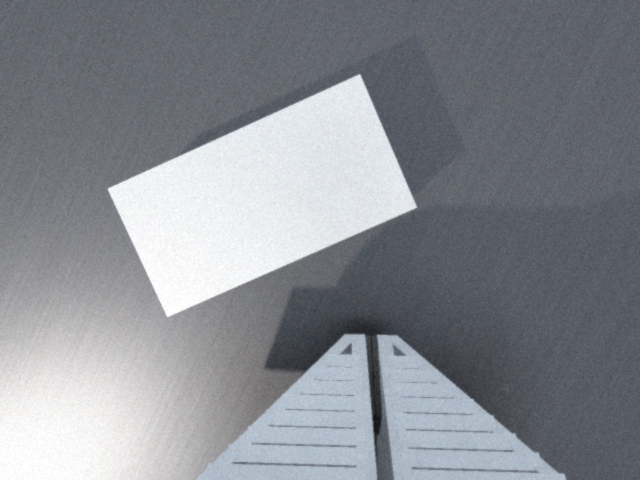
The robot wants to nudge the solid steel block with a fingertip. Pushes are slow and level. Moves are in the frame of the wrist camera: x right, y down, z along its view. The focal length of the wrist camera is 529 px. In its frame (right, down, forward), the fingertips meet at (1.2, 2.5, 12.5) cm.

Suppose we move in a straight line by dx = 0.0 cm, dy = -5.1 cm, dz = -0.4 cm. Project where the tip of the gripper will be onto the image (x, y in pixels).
(373, 124)

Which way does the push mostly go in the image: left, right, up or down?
up

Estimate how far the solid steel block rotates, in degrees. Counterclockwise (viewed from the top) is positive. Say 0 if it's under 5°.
38
